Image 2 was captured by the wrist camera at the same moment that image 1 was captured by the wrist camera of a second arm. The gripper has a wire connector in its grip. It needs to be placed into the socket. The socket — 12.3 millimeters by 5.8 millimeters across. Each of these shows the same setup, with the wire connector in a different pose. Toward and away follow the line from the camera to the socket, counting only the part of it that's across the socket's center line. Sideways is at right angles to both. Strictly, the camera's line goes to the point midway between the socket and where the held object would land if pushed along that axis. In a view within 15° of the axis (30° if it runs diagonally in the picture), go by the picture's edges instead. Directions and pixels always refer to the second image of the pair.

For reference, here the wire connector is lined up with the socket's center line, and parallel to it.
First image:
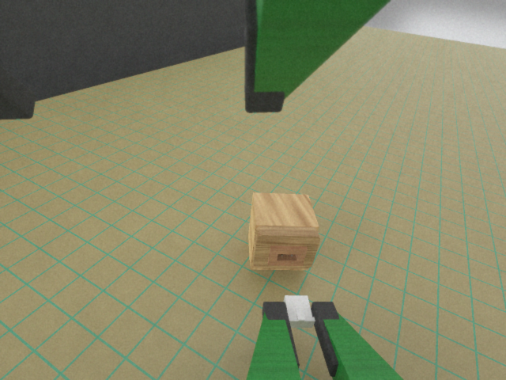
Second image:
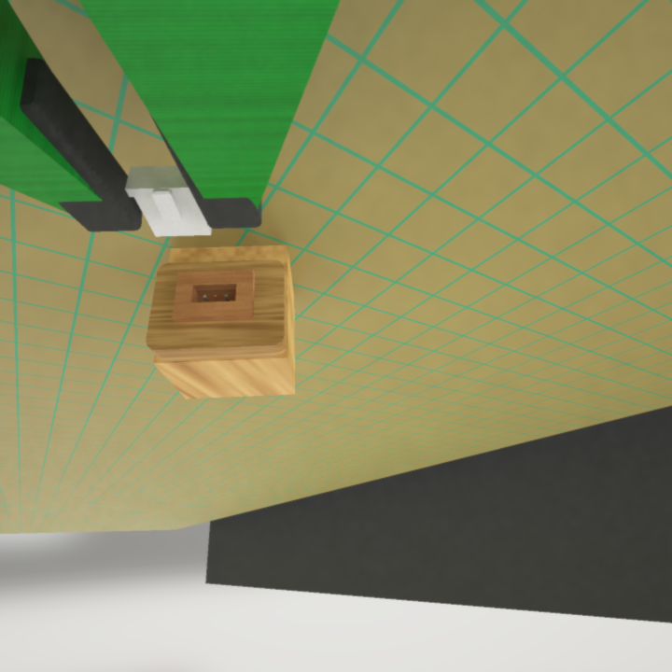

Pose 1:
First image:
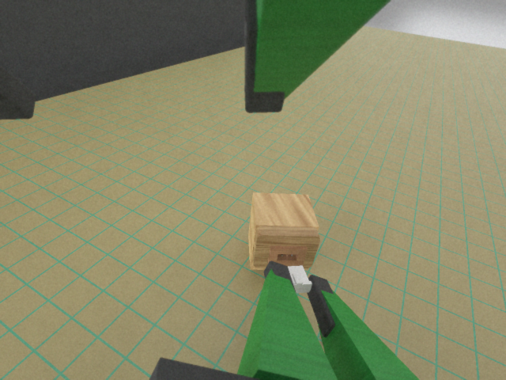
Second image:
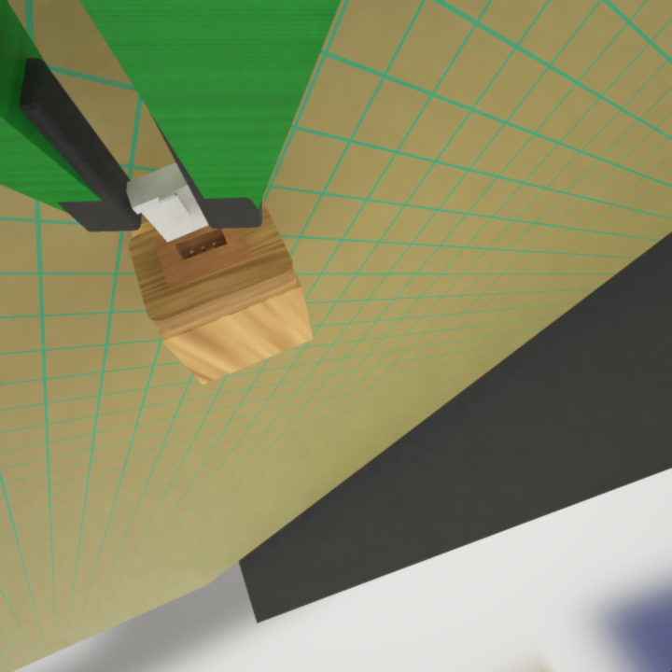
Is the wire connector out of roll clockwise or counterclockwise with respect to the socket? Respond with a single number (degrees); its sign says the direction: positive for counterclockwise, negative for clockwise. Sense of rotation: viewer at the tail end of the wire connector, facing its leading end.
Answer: 0
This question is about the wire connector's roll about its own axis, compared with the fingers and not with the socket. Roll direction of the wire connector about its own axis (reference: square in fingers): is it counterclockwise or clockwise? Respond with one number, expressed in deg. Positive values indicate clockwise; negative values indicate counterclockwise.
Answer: -21
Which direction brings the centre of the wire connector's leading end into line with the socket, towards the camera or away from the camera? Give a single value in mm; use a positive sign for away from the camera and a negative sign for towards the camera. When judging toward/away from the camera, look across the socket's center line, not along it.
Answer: 4
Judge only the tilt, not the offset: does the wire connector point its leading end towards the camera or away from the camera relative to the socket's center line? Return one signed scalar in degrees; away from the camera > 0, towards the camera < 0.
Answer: 9
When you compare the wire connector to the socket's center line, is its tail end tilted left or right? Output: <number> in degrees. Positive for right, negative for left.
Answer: -6
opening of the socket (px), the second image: [200, 244]
